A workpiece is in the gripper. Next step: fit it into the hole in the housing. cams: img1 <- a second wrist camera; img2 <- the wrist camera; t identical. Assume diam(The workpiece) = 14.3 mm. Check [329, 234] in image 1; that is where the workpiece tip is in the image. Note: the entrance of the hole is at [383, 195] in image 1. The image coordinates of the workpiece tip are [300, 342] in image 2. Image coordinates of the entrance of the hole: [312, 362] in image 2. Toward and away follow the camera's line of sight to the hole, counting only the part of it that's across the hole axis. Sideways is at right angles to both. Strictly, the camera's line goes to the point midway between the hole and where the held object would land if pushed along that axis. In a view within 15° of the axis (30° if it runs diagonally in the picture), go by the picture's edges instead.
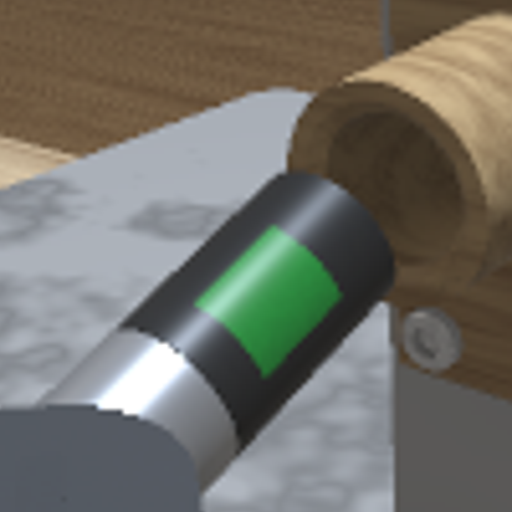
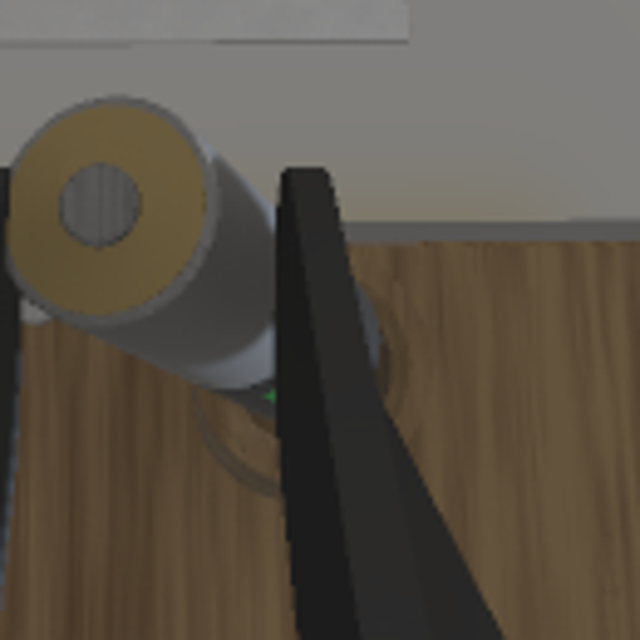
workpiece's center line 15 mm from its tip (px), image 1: [226, 339]
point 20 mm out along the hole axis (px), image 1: [245, 272]
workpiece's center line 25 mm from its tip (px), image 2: [219, 287]
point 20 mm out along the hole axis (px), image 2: [329, 327]
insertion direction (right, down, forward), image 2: [0.03, 0.35, 0.94]
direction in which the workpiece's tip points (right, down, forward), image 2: [0.32, 0.35, 0.88]
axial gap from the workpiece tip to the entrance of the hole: 7.2 mm
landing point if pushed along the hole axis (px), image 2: [295, 353]
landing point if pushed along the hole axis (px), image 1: [376, 208]
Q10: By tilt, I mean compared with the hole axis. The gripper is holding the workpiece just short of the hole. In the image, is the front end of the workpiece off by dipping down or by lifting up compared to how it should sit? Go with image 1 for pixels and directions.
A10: up
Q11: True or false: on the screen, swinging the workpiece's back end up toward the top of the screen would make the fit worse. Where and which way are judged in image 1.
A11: False
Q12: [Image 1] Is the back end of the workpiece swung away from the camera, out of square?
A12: Yes
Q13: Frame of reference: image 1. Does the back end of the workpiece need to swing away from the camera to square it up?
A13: No
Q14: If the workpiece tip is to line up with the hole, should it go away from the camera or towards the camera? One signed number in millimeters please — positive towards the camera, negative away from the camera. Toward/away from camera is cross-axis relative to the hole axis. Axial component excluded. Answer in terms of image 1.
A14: +1.5
